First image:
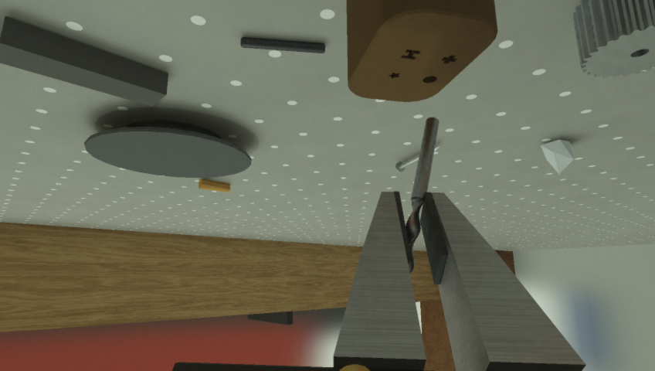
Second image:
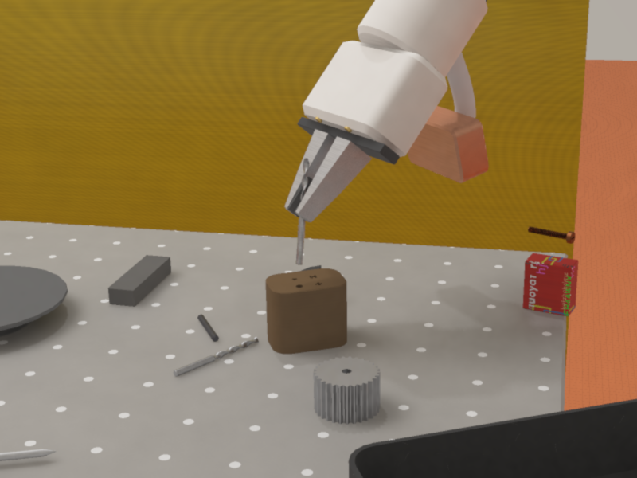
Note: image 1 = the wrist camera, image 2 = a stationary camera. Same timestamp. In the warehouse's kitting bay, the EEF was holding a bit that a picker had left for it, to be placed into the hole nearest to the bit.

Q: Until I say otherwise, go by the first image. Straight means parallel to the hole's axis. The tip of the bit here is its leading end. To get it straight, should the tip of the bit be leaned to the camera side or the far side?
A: Lean it 18° to the camera side.
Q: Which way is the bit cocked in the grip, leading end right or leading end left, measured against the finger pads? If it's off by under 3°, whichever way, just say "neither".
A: right
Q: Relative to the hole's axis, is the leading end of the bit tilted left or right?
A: right
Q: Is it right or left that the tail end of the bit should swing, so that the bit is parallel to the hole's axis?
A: right
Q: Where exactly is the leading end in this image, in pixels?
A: [432, 120]
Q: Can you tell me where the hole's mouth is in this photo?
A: [429, 79]
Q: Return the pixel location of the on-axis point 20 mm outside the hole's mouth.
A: [433, 138]
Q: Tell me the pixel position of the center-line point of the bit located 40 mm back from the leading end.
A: [411, 237]
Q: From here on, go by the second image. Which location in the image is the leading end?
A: [299, 264]
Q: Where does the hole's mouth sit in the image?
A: [299, 286]
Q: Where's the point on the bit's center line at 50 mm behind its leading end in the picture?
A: [304, 182]
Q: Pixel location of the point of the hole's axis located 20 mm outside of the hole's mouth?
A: [298, 255]
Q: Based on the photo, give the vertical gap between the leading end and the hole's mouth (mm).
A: 14 mm
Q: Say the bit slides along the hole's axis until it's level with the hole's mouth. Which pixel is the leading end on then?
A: [299, 286]
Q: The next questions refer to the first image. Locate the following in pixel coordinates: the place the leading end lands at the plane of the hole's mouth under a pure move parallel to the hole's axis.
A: [429, 79]
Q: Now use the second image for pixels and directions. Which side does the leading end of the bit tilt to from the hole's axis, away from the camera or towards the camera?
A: towards
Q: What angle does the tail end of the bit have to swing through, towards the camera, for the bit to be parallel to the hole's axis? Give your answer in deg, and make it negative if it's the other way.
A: 20
